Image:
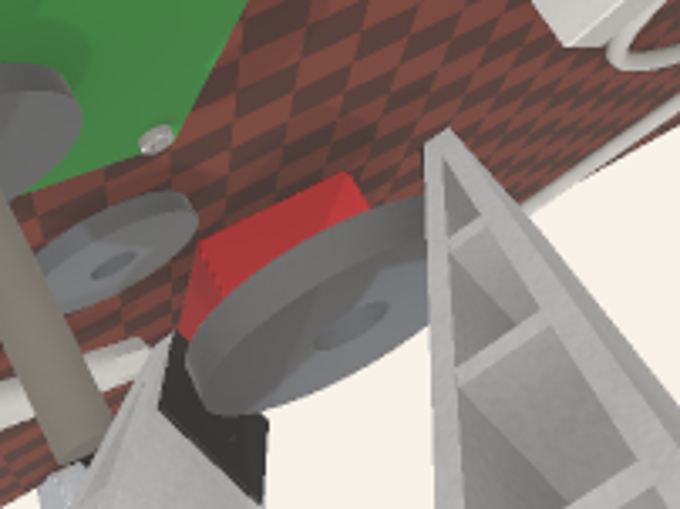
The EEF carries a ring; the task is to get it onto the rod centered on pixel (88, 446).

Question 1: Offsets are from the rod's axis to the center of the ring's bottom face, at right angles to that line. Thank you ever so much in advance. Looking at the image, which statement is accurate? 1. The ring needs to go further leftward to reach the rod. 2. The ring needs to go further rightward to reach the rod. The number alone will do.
1
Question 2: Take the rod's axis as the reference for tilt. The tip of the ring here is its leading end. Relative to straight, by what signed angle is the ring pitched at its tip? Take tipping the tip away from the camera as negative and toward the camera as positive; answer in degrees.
-7°
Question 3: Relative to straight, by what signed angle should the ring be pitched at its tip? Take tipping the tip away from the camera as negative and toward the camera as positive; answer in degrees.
+7°
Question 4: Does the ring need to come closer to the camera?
No.
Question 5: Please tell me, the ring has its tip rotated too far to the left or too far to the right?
Too far to the right.
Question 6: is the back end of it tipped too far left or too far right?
left
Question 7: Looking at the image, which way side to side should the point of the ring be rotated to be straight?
Left
